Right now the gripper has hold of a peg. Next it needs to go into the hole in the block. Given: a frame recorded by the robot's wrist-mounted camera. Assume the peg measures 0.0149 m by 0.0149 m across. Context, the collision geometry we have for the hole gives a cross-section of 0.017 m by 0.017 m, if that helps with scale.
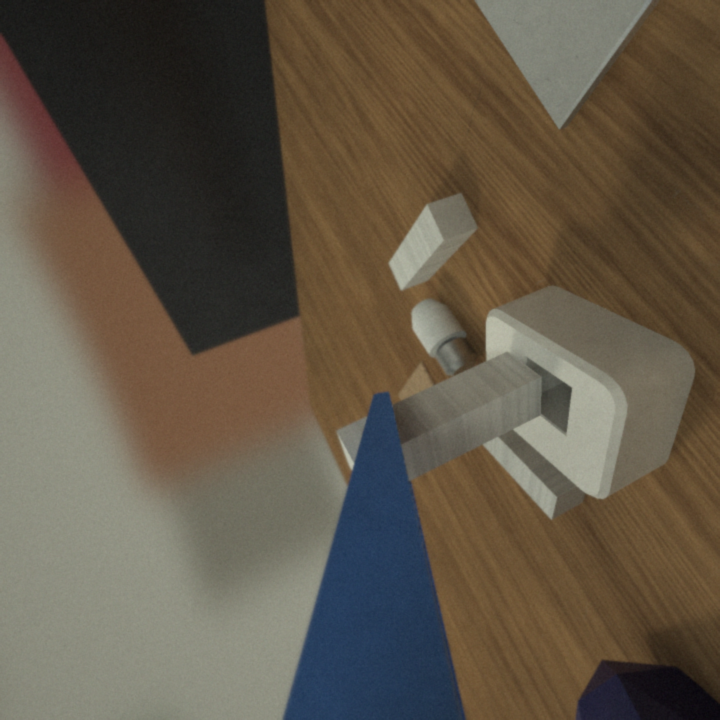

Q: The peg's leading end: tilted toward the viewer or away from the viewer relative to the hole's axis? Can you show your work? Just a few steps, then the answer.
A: Leading end at (524, 382)
50 mm back along its center line: (373, 455)
If it were straight, that would be at (374, 453)
The difference has a component of 2.4 px away from the viewer
At about 0.7 px/mm, that's 2.4 / 0.7 = 3.4 mm
Its tail end leans asin(3.4 / 50) = 4° that way, so its leading end points toward the viewer
Answer: Toward
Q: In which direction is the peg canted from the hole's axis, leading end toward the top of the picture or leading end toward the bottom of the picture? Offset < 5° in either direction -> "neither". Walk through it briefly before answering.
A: Leading end at (524, 382)
50 mm back along its center line: (373, 455)
If it were straight, that would be at (374, 453)
The difference has a component of 1.4 px toward the bottom of the picture
At about 3.72 px/mm, that's 1.4 / 3.72 = 0.4 mm
Its tail end leans asin(0.4 / 50) = 0° that way
Answer: neither
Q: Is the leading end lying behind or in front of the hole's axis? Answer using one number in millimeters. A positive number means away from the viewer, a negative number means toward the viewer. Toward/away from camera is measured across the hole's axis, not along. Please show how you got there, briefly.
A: Leading end at (524, 382), hole at (545, 395)
Gap along the axis ≈ 0.9 mm
Pushed straight in, it lands at (526, 381)
Its miss has a component of 9.8 px away from the viewer
Scale that way ≈ 1.9 px/mm
Offset = 9.8 / 1.9 = 5.2 mm
Answer: 5.2
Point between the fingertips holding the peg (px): (390, 424)
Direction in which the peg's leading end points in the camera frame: [0.90, -0.39, 0.18]
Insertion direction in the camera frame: [0.90, -0.37, 0.24]
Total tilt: 4°
